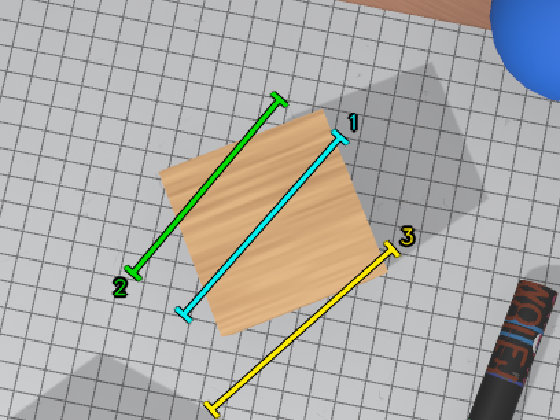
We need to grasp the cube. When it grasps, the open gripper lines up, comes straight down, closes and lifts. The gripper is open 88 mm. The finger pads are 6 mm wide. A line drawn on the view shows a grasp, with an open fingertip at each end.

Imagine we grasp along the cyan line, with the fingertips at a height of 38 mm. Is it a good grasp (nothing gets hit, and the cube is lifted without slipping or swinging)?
Yes.
